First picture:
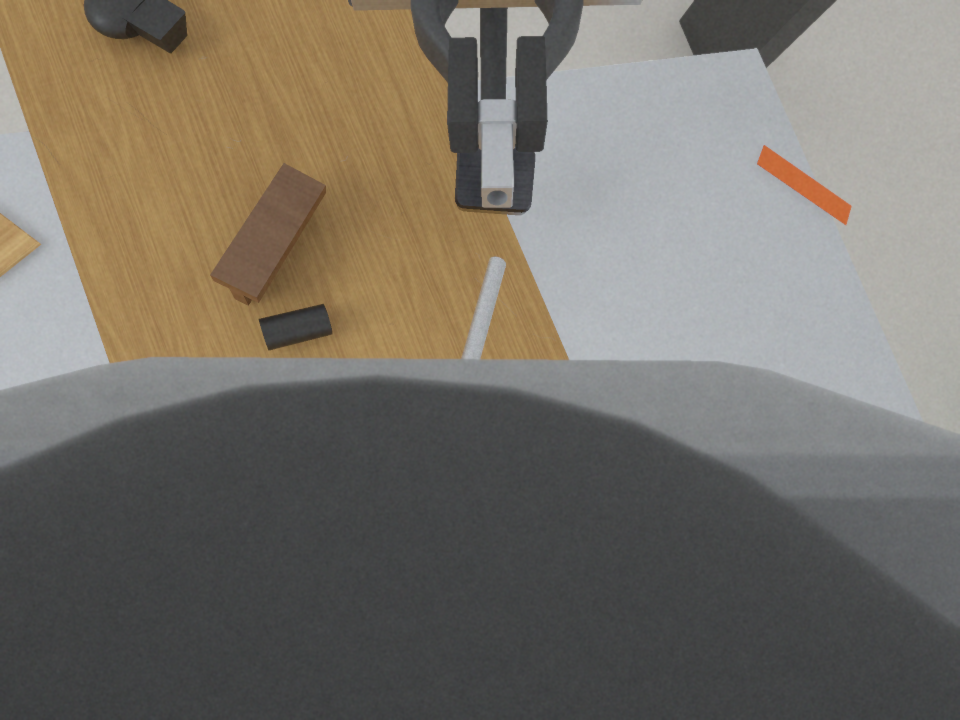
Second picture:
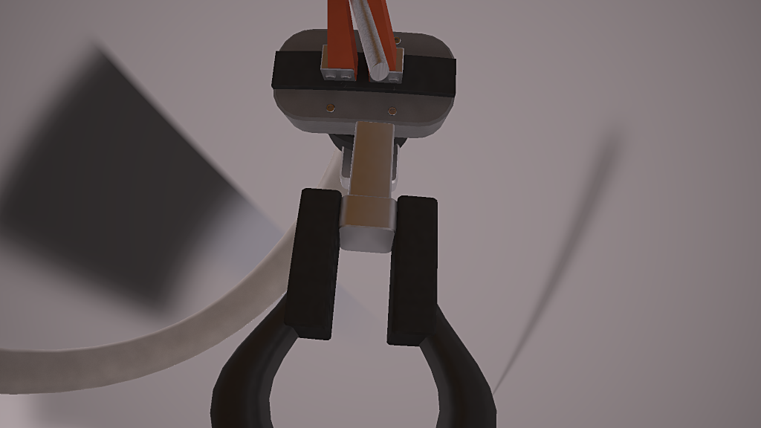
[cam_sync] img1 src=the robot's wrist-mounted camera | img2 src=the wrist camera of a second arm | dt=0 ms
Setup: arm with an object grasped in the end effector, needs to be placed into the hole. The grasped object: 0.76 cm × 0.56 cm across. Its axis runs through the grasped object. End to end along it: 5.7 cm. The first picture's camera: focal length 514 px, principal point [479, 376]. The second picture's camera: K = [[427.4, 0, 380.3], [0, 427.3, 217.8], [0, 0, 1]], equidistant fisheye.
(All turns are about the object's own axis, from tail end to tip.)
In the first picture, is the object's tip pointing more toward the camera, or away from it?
away
